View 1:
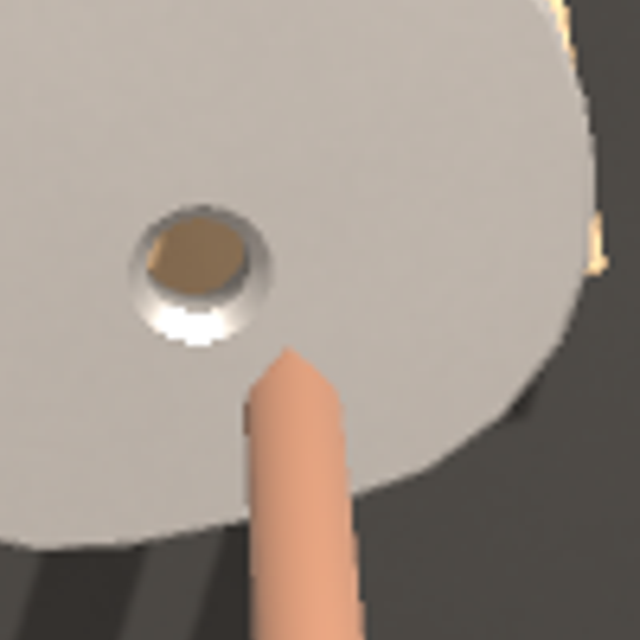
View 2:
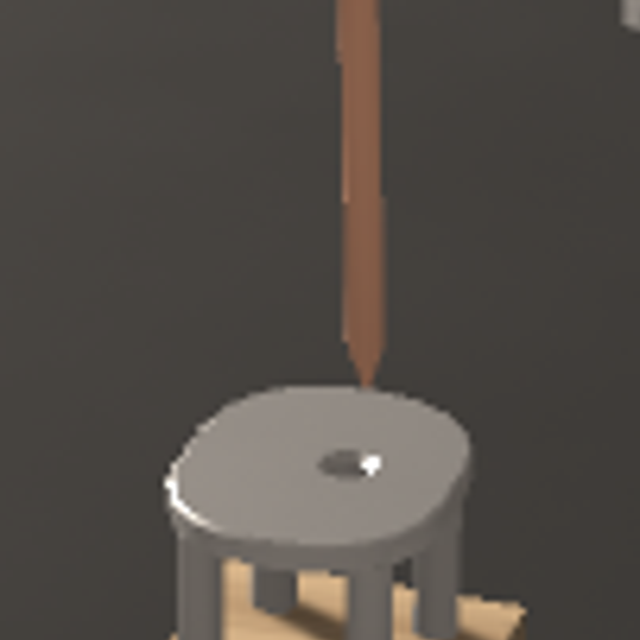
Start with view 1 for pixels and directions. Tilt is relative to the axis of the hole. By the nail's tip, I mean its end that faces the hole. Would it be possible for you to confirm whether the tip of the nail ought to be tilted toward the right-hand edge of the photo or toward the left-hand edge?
It ought to be tilted toward the left-hand edge.
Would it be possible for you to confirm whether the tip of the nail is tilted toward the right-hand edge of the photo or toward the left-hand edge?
It is tilted toward the right-hand edge.
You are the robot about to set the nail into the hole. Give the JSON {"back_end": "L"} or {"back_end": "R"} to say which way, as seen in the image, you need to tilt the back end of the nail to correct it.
{"back_end": "R"}
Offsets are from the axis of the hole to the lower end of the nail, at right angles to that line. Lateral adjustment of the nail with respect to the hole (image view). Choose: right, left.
Left
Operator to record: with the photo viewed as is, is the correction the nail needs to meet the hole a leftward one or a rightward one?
Leftward
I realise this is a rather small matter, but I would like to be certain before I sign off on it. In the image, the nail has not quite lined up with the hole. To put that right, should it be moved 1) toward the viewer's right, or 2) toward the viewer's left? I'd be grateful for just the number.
2
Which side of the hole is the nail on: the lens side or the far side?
the far side
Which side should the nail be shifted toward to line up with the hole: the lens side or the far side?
the lens side
